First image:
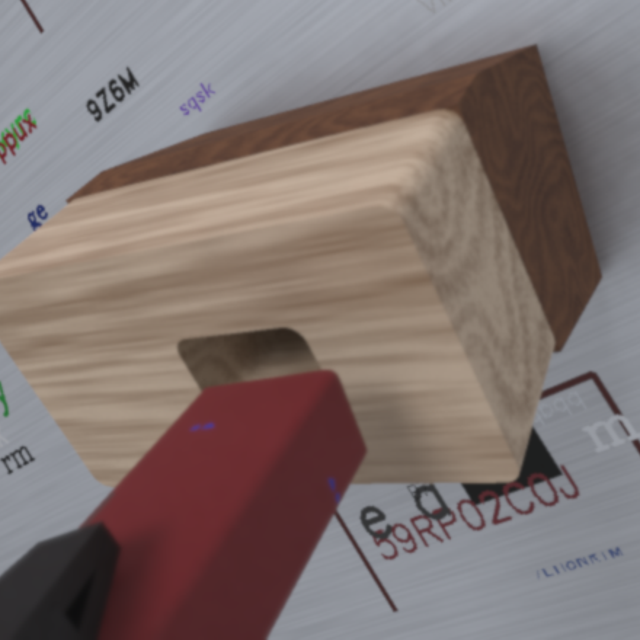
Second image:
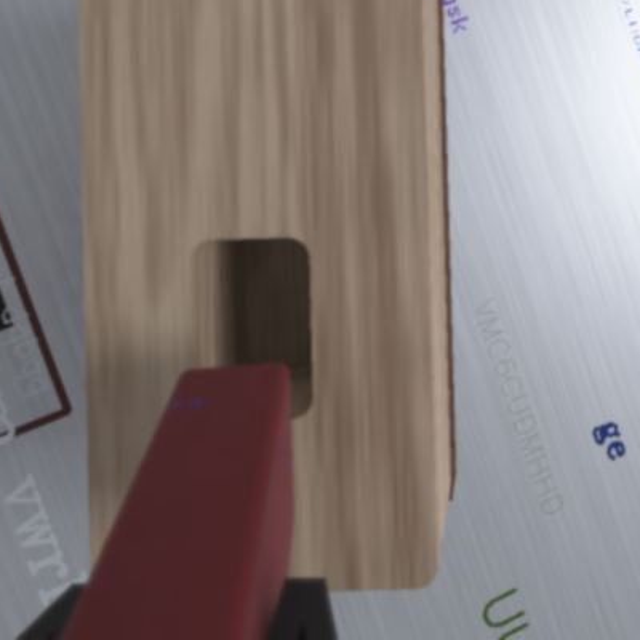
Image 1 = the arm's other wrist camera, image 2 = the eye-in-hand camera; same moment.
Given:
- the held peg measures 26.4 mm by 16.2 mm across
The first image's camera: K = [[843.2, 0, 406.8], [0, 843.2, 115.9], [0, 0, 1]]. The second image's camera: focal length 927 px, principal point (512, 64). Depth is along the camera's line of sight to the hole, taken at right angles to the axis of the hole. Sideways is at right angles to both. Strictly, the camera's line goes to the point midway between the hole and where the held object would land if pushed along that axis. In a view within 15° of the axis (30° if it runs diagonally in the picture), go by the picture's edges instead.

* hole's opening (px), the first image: (255, 375)
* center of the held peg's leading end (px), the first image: (282, 421)
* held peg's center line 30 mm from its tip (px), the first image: (182, 562)
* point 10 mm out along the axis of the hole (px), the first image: (228, 416)
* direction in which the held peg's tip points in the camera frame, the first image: [0.30, -0.28, 0.91]
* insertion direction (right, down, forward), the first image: [0.33, -0.45, 0.83]
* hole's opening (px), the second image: (251, 329)
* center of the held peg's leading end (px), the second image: (237, 450)
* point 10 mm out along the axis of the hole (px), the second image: (233, 346)
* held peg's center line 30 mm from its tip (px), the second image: (206, 572)
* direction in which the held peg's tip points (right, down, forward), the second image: [-0.17, -0.08, 0.98]
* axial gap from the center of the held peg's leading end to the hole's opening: 13.5 mm
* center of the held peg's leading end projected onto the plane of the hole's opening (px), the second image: (261, 418)
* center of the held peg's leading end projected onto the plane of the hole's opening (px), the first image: (317, 364)
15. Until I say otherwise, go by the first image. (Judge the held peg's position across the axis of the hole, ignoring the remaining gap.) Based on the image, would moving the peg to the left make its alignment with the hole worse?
No
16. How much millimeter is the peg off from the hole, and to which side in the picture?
8.3 mm to the right
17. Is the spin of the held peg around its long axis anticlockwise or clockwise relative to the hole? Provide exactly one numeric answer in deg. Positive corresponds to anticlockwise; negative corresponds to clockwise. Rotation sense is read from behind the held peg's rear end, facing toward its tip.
-0.4
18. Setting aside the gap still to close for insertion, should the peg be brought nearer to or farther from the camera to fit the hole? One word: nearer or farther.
farther
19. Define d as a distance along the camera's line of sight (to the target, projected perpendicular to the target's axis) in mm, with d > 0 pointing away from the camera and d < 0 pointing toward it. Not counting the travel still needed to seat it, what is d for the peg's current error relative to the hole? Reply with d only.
-12.2
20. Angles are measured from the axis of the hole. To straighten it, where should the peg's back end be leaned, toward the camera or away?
It should be leaned away from the camera.
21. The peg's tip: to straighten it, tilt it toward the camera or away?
Toward, by 10.6°.
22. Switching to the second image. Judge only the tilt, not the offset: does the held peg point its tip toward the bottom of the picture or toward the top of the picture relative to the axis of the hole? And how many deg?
up, 5.5°
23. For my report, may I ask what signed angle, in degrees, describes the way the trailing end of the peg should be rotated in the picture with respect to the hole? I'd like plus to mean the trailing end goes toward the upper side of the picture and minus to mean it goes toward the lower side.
+5.5°
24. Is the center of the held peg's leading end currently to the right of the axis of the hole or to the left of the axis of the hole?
right
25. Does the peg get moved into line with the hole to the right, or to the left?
left
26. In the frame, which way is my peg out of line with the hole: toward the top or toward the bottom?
bottom
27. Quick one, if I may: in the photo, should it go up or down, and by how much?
Up, 14.7 mm
